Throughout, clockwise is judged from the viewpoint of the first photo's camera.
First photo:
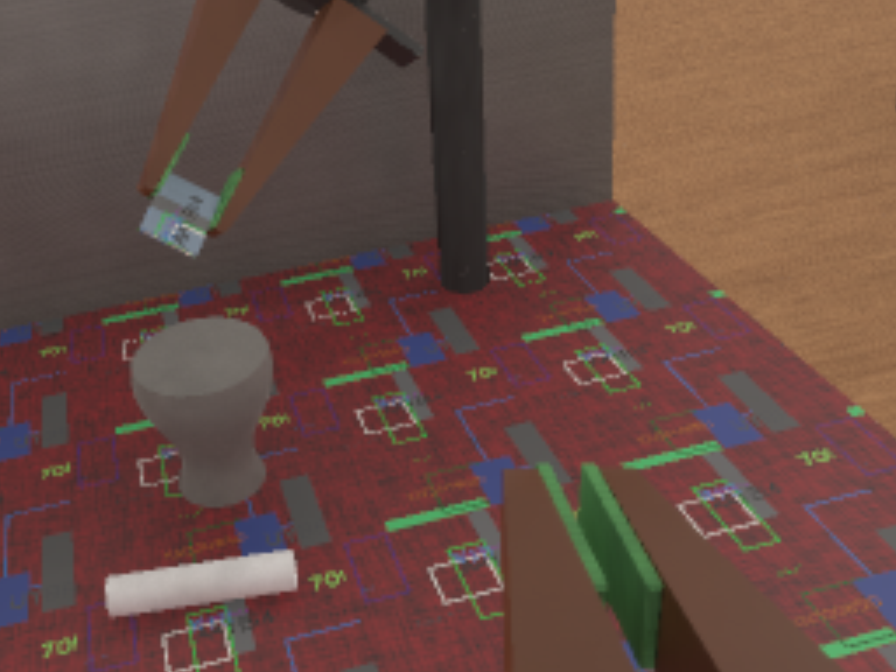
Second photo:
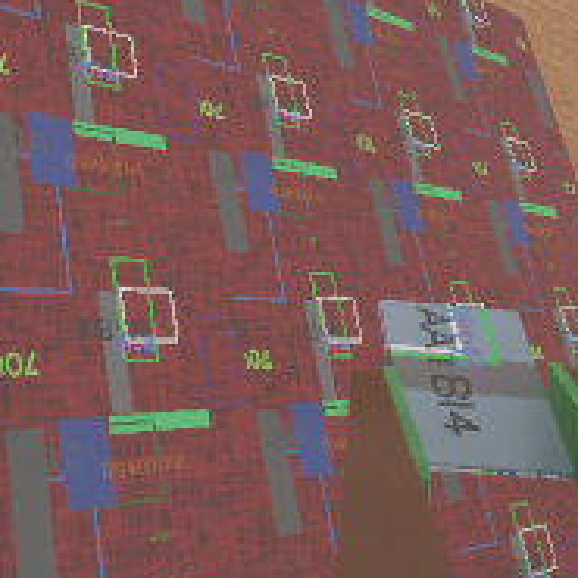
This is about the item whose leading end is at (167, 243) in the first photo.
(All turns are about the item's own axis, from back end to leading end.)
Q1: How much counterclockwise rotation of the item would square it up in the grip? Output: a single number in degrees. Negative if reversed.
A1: -8
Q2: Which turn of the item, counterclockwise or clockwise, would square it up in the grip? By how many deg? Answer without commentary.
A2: 8 degrees clockwise
